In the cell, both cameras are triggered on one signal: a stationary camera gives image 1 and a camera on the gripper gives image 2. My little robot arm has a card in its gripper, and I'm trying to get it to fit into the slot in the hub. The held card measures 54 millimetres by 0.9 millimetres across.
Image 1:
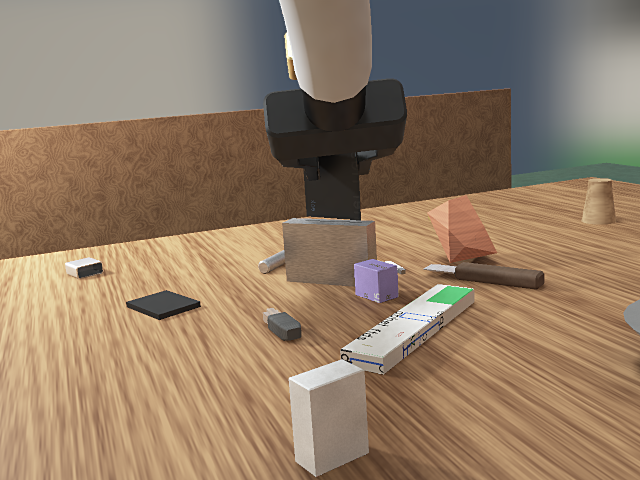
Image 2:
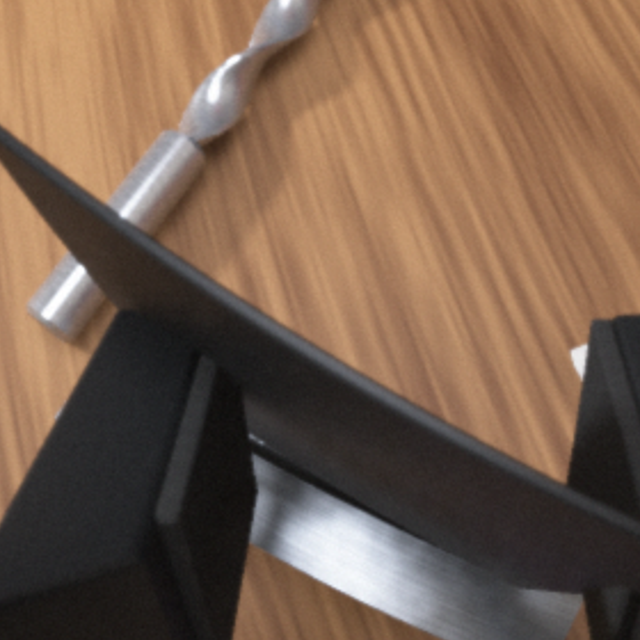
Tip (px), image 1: (333, 218)
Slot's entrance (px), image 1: (332, 221)
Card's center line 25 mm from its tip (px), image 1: (331, 190)
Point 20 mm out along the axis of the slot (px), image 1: (331, 199)
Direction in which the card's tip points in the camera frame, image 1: [0.06, 0.96, 0.28]
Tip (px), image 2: (353, 494)
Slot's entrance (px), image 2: (348, 497)
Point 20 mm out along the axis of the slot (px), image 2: (344, 477)
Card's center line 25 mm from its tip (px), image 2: (350, 478)
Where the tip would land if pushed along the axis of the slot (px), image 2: (353, 497)
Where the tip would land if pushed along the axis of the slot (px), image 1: (333, 221)
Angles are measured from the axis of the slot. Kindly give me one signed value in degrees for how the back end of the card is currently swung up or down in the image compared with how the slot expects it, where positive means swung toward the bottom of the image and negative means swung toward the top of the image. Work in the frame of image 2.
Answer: +3°
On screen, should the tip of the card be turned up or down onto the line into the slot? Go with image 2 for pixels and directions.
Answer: down
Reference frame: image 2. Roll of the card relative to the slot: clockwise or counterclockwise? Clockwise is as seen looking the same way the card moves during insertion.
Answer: Clockwise
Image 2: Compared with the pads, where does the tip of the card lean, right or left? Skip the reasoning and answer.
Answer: Left
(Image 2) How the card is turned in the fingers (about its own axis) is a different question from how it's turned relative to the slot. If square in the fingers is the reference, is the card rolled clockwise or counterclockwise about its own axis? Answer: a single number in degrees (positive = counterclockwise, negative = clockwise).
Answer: -31
